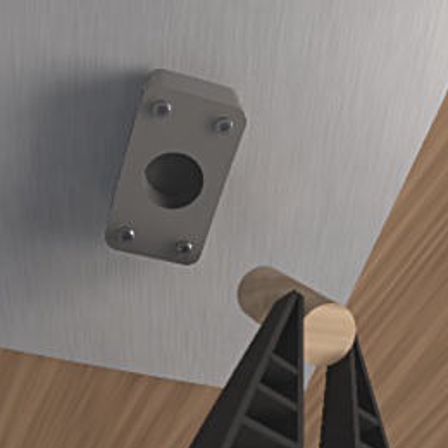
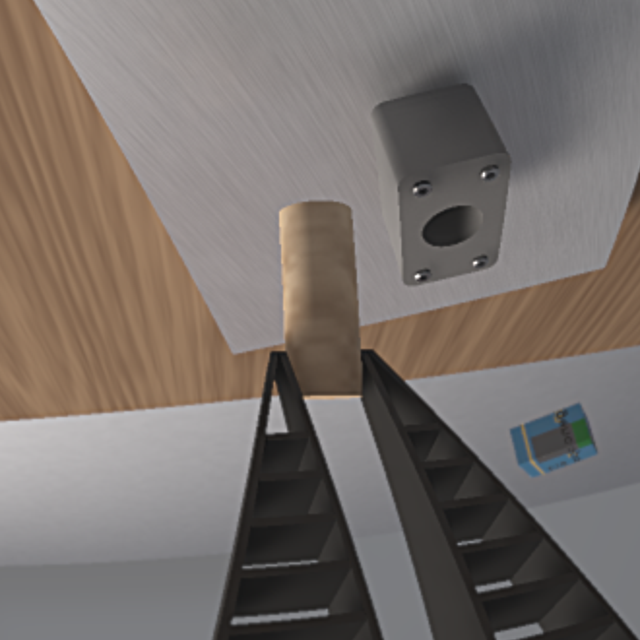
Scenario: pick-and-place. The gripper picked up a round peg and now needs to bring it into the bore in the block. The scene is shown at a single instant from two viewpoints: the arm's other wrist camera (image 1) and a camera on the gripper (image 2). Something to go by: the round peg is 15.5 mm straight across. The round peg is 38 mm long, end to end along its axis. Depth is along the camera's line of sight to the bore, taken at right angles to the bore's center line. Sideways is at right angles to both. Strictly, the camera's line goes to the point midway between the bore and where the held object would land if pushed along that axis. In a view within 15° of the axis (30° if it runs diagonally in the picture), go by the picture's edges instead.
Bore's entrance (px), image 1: [173, 181]
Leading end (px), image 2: [315, 212]
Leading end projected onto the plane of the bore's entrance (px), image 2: [310, 195]
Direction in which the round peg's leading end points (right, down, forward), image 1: [-0.48, -0.32, 0.82]
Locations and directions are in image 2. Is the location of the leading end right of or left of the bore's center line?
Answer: Left
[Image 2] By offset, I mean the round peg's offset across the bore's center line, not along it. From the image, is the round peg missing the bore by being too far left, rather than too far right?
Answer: Yes
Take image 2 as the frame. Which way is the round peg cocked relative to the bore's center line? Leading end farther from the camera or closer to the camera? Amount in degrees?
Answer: Closer, 18°
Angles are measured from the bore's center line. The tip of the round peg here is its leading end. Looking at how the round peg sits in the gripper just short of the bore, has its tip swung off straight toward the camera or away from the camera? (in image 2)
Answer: Its tip has swung 18° toward the camera.
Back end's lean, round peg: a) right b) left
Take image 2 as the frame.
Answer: b
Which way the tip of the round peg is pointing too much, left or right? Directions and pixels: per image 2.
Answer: It points too much to the right.
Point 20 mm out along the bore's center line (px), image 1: [173, 212]
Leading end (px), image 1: [262, 292]
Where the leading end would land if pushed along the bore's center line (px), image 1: [260, 283]
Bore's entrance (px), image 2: [452, 226]
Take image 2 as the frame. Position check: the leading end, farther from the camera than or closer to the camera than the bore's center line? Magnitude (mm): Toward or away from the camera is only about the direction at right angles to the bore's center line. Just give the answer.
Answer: Closer, 28.5 mm
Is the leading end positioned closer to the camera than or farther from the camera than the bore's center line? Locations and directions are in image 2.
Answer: Closer
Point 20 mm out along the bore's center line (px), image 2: [477, 297]
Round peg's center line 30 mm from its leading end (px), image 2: [322, 355]
